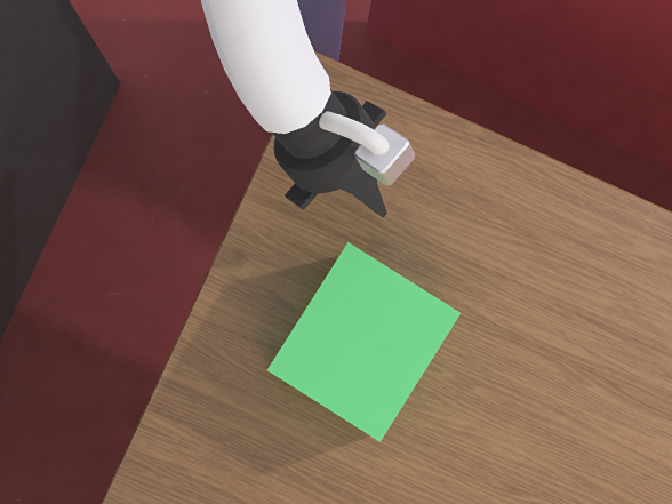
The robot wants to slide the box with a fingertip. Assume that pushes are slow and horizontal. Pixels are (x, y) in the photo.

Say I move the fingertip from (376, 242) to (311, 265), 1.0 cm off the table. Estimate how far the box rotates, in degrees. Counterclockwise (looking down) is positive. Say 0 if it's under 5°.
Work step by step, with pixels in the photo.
In the photo, it goes mostly left.
The center of mass is at (361, 343).
The push's line passes above the center of mass.
Pushing left, above the center of mass, turns it counterclockwise.
Answer: 18
